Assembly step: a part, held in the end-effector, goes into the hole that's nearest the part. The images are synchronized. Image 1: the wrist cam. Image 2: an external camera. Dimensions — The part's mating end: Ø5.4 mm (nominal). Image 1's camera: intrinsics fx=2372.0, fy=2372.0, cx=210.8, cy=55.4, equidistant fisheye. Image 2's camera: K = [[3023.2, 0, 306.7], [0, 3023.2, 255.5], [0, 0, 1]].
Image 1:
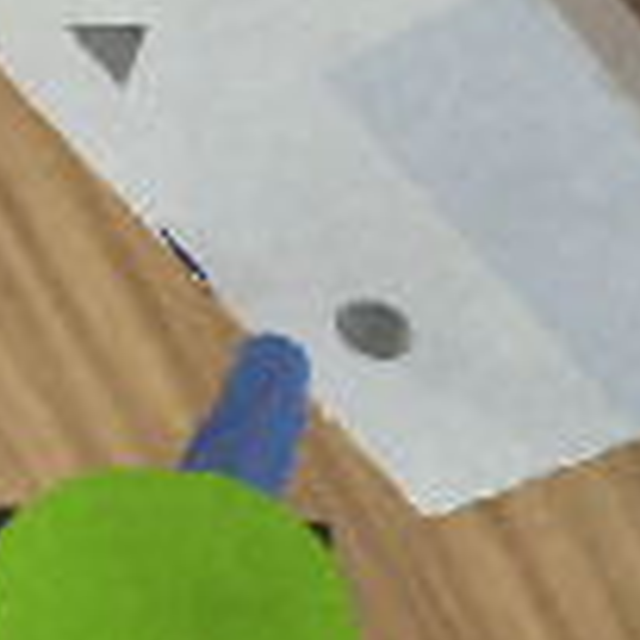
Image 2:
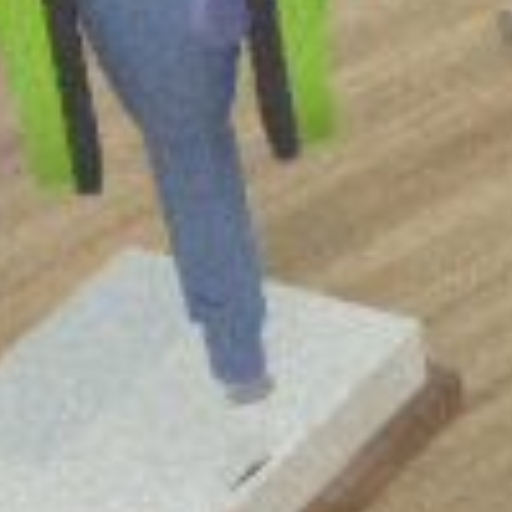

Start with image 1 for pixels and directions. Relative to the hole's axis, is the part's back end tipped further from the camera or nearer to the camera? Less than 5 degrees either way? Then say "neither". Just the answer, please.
neither
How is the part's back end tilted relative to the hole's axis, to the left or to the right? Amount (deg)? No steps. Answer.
right, 1.7 degrees
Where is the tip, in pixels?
(273, 361)
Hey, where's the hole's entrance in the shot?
(373, 330)
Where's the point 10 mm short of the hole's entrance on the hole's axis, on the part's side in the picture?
(334, 432)
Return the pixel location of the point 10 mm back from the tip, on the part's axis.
(234, 464)
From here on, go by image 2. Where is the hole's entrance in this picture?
(247, 387)
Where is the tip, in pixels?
(239, 368)
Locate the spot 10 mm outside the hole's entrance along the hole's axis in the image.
(233, 302)
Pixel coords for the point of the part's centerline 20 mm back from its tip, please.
(200, 187)
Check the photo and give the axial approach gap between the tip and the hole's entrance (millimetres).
6.0 mm
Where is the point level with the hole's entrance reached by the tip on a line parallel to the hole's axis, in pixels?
(248, 420)
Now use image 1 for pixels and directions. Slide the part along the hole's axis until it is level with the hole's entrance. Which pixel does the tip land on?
(299, 302)
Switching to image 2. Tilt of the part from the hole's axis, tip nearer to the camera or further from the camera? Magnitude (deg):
nearer, 2.0 degrees
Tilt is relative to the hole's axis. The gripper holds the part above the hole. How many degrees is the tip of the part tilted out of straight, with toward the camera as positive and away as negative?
+2.0°
